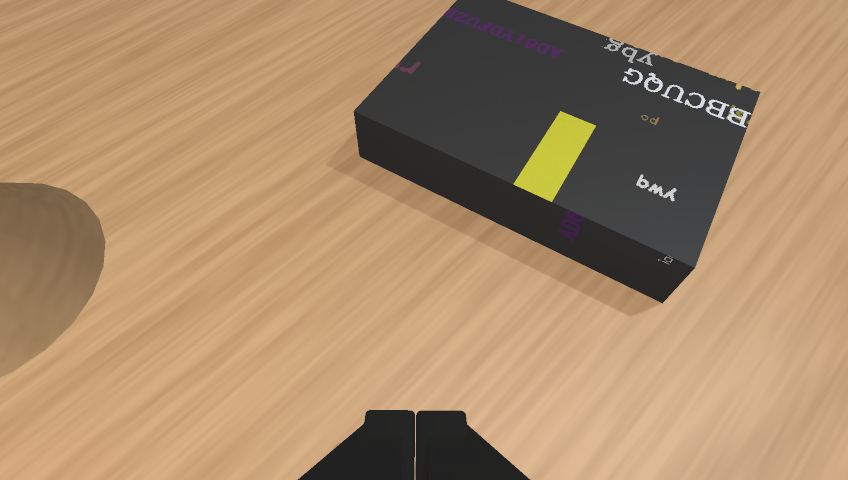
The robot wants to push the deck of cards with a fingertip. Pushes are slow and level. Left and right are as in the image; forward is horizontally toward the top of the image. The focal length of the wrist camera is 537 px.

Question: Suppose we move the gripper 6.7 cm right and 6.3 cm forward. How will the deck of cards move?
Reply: It slides, and turns counterclockwise by about 30° (seen from above).

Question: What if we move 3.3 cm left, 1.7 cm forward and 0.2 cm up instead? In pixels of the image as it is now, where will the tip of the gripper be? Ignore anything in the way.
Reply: (260, 338)
